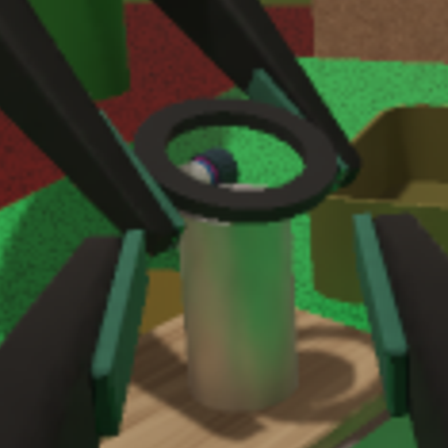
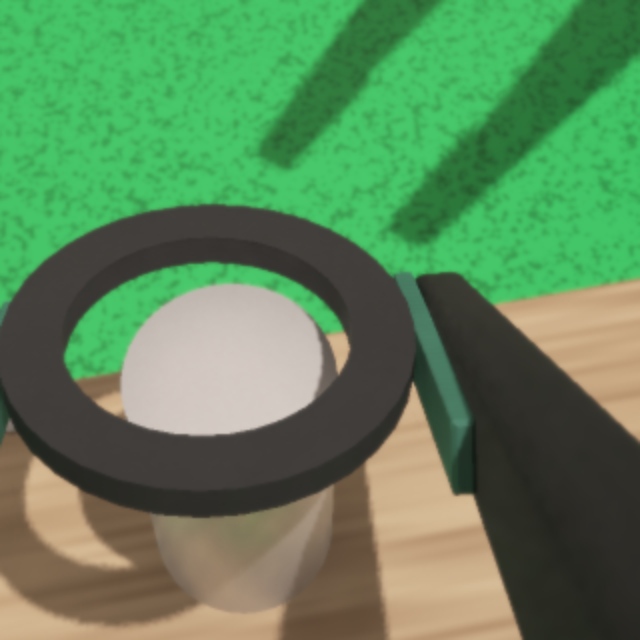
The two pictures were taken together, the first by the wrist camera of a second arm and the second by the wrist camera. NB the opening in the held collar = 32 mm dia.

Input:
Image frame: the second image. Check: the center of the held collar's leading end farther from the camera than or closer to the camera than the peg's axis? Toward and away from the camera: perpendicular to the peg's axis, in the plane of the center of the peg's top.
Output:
closer
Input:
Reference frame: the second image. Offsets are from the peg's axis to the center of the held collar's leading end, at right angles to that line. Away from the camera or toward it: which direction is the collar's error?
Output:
Toward the camera.
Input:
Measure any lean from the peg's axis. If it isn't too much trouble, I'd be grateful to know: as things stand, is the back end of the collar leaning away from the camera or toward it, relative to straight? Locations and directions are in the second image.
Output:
Away
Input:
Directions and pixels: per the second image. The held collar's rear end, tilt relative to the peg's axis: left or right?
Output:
right
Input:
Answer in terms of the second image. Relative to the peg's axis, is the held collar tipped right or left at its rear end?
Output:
right
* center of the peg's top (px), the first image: (233, 203)
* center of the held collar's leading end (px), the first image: (234, 163)
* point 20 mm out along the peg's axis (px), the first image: (228, 117)
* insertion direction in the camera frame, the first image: [0.05, 0.98, 0.19]
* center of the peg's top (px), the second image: (229, 377)
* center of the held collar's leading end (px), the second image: (207, 353)
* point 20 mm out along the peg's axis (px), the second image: (219, 285)
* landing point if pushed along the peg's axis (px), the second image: (211, 388)
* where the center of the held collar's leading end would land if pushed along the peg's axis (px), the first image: (236, 199)
